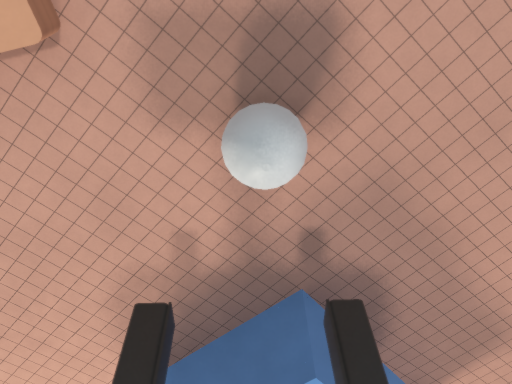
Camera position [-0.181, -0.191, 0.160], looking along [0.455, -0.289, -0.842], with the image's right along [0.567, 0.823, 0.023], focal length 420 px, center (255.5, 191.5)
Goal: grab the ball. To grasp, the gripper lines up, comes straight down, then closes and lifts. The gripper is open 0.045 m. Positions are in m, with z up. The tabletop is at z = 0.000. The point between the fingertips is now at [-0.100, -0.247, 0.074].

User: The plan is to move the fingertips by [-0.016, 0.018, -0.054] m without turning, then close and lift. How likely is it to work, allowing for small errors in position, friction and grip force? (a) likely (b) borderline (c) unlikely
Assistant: b

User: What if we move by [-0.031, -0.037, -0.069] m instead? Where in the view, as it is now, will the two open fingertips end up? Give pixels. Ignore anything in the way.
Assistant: [82, 183] and [187, 182]

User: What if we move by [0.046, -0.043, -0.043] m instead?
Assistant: [180, 334] and [277, 332]

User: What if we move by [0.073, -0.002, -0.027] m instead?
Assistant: [291, 359] and [394, 357]

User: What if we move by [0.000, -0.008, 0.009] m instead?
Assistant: [148, 350] and [306, 347]

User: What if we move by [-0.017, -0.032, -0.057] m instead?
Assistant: [107, 214] and [216, 212]

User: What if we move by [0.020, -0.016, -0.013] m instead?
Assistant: [181, 335] and [307, 333]
